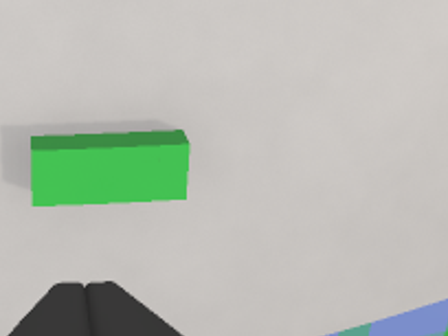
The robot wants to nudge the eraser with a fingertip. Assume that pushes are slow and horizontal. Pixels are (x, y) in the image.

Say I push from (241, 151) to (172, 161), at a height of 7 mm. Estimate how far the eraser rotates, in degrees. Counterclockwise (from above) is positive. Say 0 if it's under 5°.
0

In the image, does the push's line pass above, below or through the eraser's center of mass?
Through it

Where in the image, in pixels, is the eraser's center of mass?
(108, 168)
